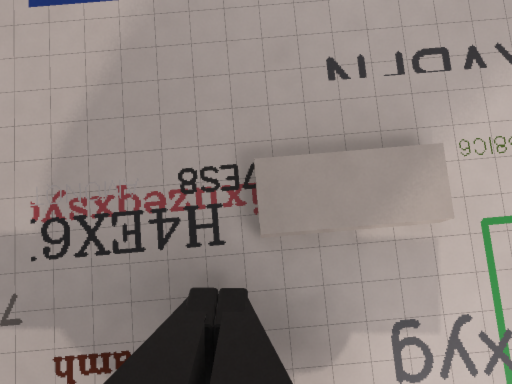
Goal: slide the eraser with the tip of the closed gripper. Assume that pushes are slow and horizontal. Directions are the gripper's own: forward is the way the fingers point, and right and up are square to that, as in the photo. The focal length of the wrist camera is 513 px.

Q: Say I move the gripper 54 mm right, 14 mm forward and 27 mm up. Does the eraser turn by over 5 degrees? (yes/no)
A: yes
